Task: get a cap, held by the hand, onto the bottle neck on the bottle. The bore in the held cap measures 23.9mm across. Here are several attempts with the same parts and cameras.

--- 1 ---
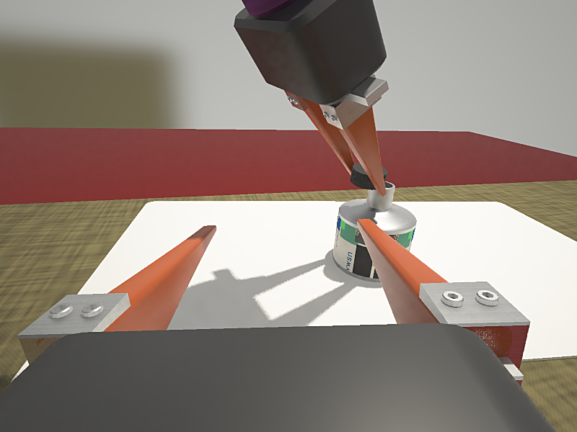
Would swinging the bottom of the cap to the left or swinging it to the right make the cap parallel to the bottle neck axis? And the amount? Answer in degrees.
Right, 3°

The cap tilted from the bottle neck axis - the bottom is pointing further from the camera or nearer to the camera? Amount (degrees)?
Further, 6°

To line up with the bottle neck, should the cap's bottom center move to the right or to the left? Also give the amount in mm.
Right, 13 mm

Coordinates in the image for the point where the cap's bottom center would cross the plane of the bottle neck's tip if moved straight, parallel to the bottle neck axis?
[366, 186]

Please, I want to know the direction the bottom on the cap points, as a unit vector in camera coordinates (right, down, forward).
[-0.08, 0.86, 0.51]

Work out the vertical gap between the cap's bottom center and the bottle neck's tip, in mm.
3 mm

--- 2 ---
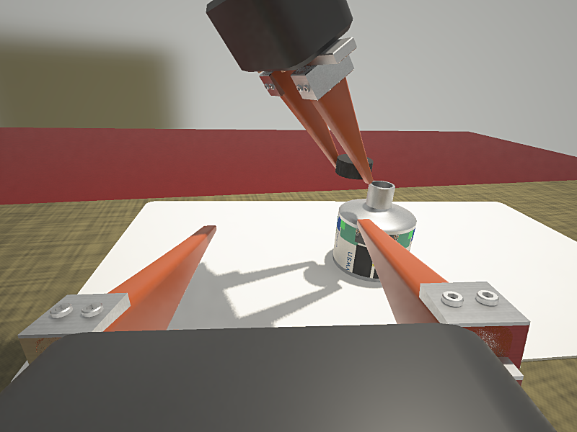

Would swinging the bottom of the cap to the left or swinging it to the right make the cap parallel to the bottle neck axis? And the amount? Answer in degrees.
Right, 2°

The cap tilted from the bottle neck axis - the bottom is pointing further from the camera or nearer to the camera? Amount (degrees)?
Further, 2°

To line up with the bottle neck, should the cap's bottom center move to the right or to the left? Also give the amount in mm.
Right, 26 mm

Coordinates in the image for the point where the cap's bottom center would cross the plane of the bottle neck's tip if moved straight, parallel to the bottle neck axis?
[350, 187]

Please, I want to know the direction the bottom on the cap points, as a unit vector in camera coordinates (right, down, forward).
[-0.07, 0.90, 0.44]

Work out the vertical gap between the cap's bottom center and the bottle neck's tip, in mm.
12 mm

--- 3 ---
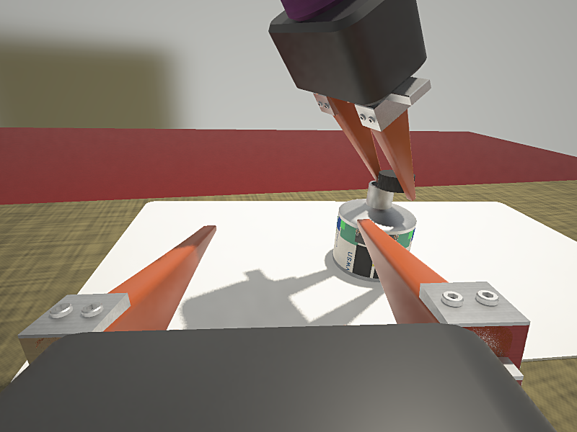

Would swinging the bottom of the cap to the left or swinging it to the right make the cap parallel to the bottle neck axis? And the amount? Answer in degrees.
Left, 3°

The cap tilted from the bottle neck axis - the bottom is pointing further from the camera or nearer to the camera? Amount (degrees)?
Nearer, 2°

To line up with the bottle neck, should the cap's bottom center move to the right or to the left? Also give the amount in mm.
Left, 11 mm

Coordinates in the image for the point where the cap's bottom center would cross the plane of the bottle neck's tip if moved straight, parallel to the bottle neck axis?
[394, 189]

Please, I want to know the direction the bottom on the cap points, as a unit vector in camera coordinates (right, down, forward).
[-0.02, 0.93, 0.35]

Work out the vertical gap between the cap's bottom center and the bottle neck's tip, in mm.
1 mm

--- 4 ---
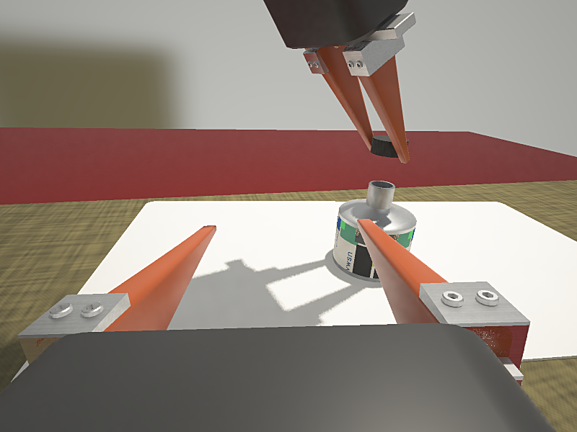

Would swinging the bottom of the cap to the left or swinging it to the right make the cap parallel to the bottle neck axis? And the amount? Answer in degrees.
0°

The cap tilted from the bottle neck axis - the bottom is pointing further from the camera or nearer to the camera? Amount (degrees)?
0°

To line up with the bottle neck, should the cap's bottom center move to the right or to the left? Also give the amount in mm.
0 mm

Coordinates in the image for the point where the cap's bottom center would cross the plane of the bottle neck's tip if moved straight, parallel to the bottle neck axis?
[382, 184]

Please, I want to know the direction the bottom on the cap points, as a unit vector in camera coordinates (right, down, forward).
[-0.05, 0.91, 0.41]

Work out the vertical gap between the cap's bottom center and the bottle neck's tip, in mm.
28 mm

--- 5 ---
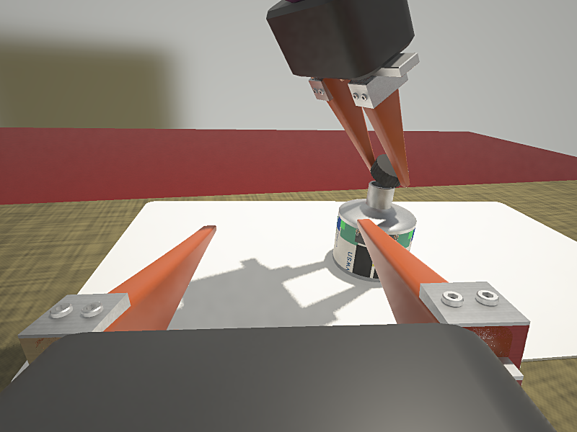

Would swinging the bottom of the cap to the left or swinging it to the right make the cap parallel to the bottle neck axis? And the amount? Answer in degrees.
Right, 19°

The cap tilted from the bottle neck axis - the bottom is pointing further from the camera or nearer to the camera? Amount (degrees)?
Further, 21°

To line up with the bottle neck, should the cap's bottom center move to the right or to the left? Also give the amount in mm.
Left, 2 mm

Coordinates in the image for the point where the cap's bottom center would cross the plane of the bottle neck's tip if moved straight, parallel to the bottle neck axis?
[384, 184]

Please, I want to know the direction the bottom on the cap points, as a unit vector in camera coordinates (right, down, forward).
[-0.25, 0.63, 0.74]

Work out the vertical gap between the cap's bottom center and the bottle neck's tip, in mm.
8 mm
